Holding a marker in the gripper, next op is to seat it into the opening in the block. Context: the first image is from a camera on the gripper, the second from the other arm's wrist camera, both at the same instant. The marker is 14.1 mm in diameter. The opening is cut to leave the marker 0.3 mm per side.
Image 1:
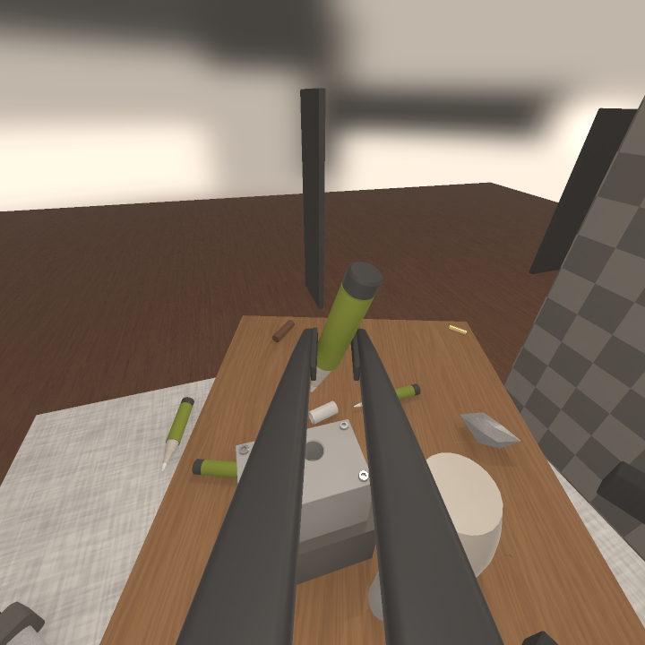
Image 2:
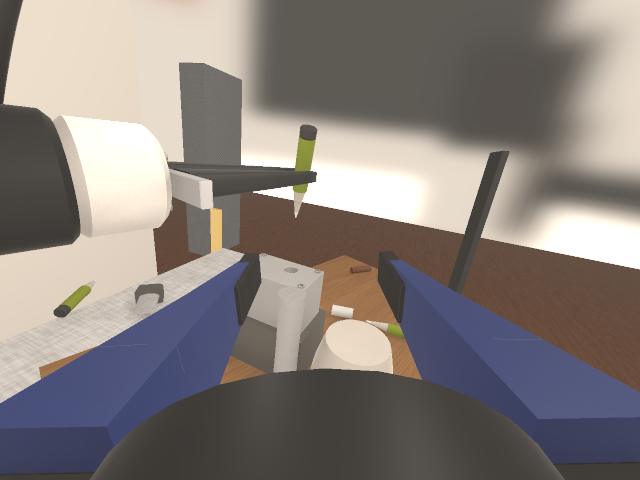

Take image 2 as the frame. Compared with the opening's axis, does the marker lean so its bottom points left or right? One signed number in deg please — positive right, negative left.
-2.8

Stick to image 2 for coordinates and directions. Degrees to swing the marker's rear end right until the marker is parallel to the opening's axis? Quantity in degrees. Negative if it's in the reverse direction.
-2.8

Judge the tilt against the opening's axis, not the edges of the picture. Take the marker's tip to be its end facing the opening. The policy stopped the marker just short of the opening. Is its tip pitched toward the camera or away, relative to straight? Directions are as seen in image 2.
Its tip is pitched away from the camera.

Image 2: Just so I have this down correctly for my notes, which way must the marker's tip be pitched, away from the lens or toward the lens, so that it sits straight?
Toward

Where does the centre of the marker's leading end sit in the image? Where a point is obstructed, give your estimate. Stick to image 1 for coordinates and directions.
(311, 390)

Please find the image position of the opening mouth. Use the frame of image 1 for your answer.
(312, 450)

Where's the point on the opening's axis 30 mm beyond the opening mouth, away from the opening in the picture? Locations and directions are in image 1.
(312, 422)

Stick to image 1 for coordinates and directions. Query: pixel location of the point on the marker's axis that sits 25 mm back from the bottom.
(322, 366)

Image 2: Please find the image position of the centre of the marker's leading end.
(295, 217)

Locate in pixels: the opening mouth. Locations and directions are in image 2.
(290, 269)

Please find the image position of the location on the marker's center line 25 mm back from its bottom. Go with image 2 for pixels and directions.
(298, 195)

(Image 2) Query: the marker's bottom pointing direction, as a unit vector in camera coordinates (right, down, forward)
[-0.18, 0.78, 0.60]

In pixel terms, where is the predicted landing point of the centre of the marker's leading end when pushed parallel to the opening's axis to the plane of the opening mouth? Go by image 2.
(290, 269)

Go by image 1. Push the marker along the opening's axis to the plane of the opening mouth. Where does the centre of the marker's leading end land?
(312, 450)

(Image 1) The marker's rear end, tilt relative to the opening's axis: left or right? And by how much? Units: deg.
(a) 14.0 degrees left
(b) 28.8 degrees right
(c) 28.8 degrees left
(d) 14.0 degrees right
d

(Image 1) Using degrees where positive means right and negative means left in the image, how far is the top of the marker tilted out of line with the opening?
14.0°
